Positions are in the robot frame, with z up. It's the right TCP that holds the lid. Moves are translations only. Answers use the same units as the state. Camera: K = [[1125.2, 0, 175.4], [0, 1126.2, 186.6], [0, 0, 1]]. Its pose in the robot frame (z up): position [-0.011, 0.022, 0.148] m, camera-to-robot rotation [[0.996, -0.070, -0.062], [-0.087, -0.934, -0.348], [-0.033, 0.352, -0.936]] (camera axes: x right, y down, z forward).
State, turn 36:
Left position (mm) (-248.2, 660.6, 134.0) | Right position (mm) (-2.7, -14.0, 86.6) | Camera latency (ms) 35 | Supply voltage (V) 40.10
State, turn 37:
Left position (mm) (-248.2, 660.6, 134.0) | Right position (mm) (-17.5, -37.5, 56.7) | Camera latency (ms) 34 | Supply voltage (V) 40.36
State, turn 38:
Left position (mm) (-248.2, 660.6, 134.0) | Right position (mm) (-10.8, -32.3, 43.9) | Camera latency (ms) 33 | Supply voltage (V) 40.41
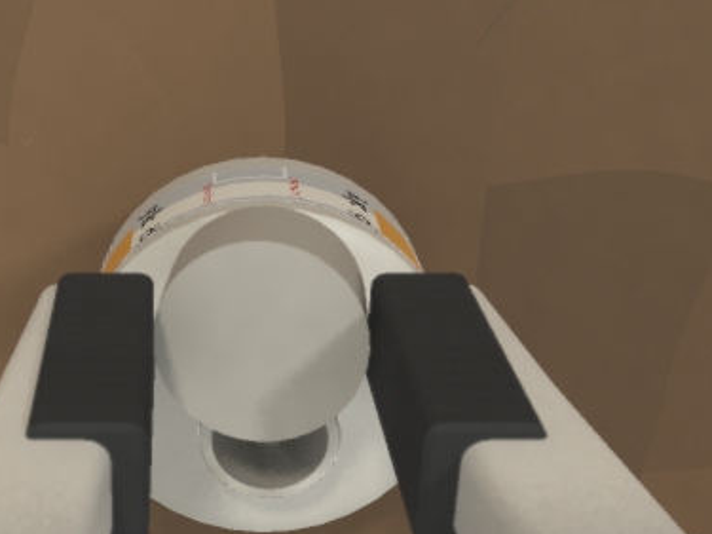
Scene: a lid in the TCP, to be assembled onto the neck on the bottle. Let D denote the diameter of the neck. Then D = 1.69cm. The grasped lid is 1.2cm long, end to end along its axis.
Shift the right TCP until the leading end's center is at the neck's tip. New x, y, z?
(-11.4, -52.1, 41.2)
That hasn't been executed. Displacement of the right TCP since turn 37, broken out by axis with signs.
(6.7, 5.2, -12.8)
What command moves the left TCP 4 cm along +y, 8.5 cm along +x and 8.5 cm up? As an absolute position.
(-163.2, 700.6, 219.0)
